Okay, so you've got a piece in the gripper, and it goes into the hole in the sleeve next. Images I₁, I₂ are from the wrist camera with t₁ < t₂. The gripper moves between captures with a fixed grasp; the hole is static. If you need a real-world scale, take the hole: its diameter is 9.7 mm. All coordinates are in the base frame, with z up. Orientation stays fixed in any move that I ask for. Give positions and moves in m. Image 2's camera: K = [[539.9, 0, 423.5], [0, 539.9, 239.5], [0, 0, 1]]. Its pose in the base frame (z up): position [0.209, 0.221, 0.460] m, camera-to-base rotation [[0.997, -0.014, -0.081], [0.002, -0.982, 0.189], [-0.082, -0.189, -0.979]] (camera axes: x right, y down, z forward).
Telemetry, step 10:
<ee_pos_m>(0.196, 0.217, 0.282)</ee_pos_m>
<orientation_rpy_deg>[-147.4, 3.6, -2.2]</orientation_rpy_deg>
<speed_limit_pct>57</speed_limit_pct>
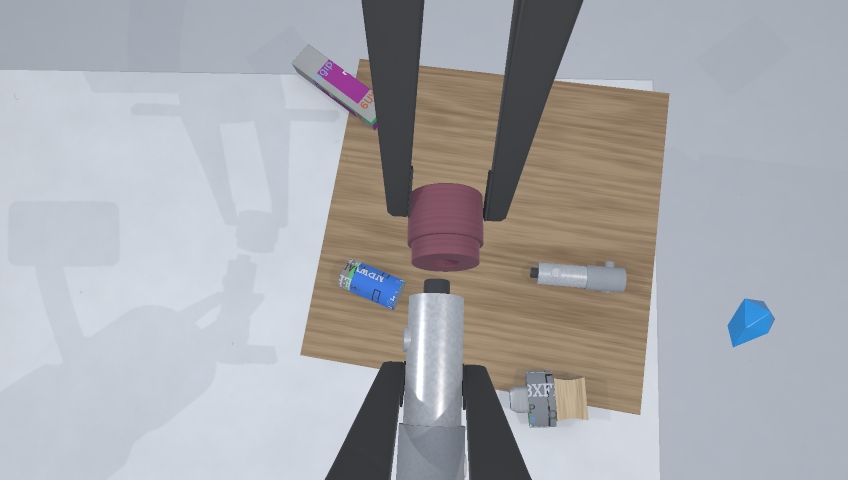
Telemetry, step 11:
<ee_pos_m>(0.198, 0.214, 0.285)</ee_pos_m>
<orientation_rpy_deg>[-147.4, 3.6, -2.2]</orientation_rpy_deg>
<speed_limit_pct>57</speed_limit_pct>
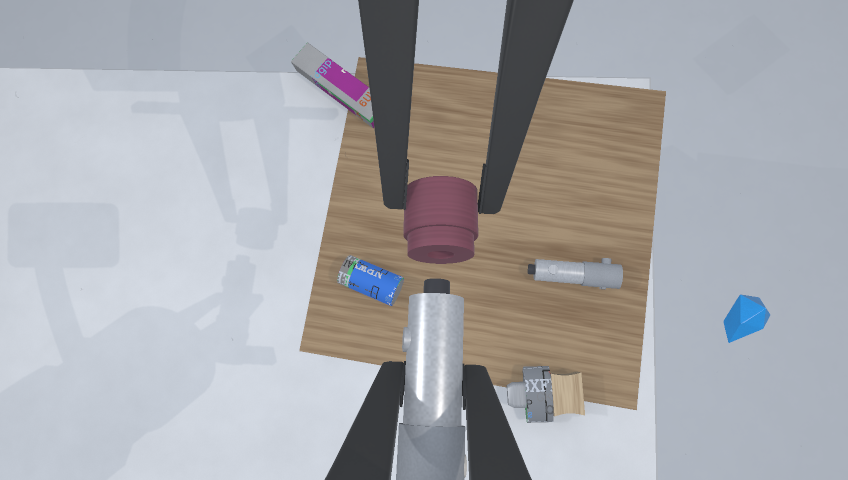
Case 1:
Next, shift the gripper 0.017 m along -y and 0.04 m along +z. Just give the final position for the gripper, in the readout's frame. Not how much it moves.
(0.198, 0.197, 0.325)
